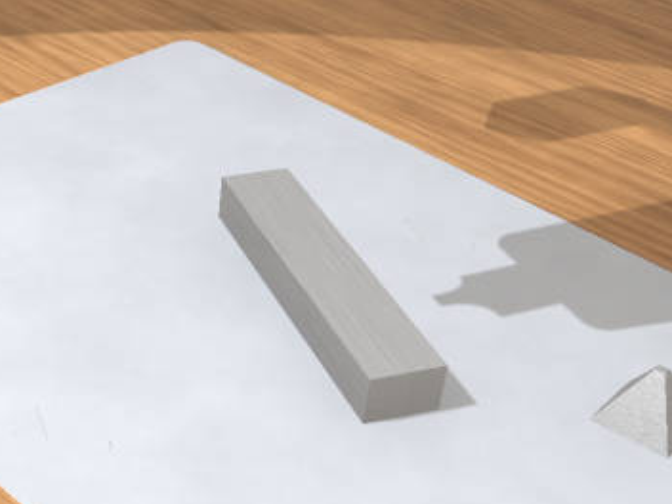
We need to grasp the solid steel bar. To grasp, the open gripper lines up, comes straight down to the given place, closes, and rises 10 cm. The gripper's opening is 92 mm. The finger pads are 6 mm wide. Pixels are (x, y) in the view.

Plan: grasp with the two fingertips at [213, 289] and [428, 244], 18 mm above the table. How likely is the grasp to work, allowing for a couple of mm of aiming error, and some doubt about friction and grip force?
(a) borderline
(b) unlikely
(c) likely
a
